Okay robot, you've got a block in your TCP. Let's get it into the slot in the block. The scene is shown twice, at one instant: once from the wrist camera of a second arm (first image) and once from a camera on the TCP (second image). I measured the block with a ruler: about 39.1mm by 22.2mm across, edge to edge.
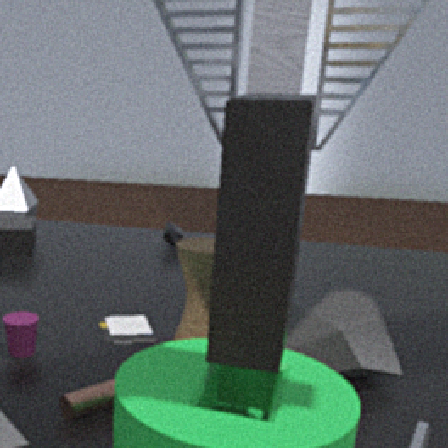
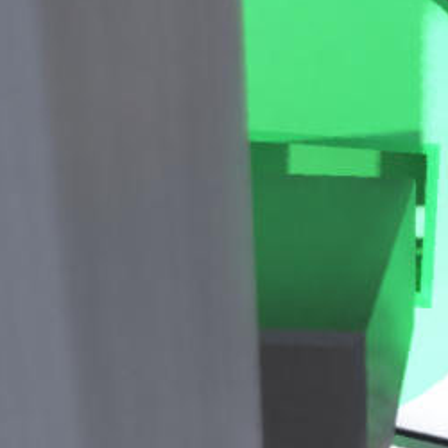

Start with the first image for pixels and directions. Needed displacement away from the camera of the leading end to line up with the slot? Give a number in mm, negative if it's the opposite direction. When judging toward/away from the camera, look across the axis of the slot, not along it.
0
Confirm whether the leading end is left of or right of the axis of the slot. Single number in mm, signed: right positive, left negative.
1
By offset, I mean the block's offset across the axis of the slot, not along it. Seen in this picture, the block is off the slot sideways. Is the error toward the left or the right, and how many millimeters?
Toward the right, 1 mm
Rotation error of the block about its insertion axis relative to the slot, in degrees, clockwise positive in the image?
-2
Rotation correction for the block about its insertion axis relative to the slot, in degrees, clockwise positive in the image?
+2
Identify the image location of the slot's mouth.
x=242, y=383
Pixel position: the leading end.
x=250, y=345
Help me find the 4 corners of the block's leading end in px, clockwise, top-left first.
x=228, y=321, x=286, y=328, x=276, y=373, x=208, y=363
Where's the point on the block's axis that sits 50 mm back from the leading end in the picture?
x=265, y=193
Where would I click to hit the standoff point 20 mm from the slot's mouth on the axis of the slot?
x=247, y=329
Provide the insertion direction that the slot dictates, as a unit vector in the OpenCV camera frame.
[-0.01, 0.93, 0.36]
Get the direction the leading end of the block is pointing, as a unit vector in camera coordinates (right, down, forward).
[-0.01, 0.93, 0.36]
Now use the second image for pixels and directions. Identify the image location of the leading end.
x=284, y=247
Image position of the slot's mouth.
x=299, y=218
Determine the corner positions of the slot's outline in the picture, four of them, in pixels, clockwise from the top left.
x=170, y=136, x=427, y=156, x=420, y=296, x=174, y=279
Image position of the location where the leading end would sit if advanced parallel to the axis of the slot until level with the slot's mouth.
x=299, y=226
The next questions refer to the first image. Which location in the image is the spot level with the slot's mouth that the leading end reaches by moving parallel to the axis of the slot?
x=245, y=384
